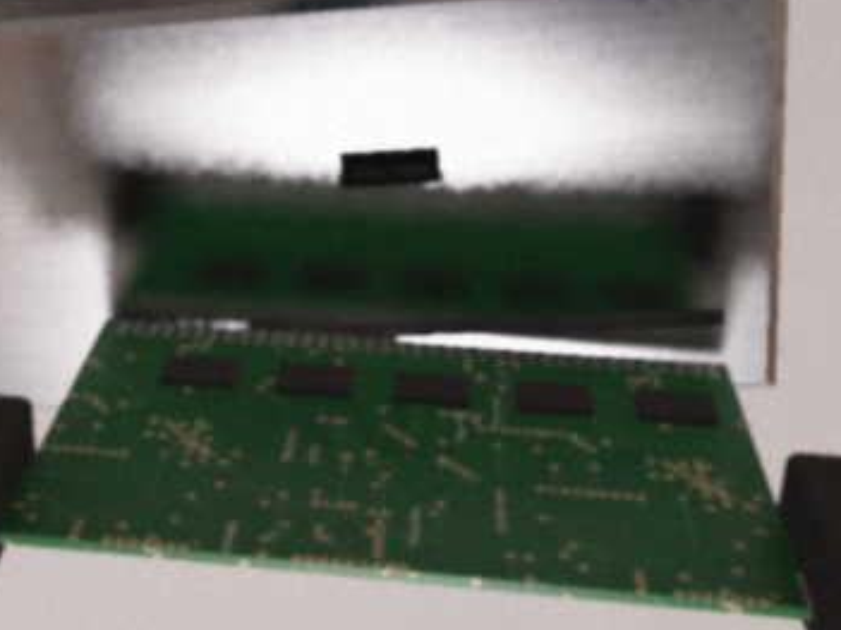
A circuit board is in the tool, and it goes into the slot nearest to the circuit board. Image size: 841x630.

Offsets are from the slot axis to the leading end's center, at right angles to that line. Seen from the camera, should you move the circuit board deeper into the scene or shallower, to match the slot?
Shallower

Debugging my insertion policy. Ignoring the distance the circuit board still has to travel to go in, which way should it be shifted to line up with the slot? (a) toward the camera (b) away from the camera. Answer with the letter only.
a

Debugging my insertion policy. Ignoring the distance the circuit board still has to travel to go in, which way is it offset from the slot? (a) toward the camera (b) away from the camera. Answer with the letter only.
b

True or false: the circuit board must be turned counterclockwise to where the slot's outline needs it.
True

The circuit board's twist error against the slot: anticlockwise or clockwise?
The twist error is clockwise.

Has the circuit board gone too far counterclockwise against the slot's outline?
No
